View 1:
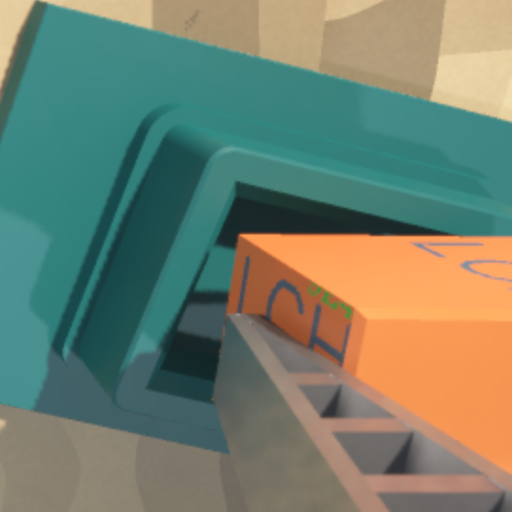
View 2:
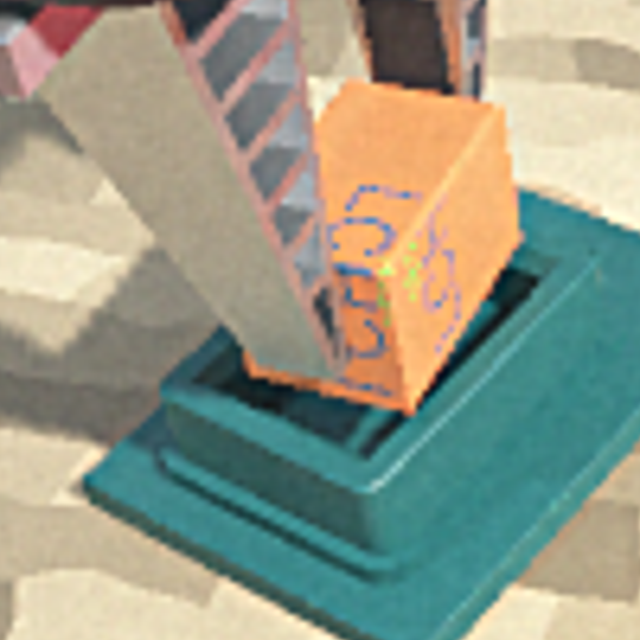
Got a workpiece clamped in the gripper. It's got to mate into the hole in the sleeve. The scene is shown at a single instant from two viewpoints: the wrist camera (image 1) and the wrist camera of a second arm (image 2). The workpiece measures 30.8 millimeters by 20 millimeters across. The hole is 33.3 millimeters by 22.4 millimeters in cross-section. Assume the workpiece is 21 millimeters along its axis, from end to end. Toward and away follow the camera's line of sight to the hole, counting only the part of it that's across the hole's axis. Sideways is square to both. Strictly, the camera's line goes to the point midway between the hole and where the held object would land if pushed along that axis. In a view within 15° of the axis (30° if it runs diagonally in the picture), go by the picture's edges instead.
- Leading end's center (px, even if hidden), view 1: (363, 318)
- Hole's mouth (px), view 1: (340, 324)
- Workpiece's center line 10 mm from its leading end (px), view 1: (429, 361)
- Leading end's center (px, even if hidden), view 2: (389, 309)
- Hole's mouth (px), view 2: (378, 320)
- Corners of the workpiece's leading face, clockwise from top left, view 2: (372, 217), (512, 245), (407, 411), (259, 376)
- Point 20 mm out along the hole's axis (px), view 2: (346, 186)
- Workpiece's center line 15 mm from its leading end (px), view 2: (371, 207)
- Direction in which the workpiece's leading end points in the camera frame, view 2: [0.08, 0.78, 0.63]
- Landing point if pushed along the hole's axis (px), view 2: (392, 325)
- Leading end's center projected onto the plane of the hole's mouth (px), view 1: (348, 308)
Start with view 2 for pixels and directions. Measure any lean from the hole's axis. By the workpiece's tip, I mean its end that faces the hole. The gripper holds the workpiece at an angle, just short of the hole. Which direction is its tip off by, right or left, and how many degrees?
Left, 3 degrees
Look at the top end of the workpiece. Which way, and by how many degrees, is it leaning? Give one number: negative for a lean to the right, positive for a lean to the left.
-3°
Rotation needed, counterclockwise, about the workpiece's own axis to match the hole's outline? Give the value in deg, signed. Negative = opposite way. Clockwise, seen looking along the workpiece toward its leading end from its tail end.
-14
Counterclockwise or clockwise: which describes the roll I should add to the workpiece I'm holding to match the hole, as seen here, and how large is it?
Clockwise, 14°.
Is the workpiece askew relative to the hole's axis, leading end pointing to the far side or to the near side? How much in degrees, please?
0 degrees
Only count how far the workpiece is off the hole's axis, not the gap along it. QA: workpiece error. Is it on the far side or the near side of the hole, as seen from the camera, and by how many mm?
Near side, 1 mm
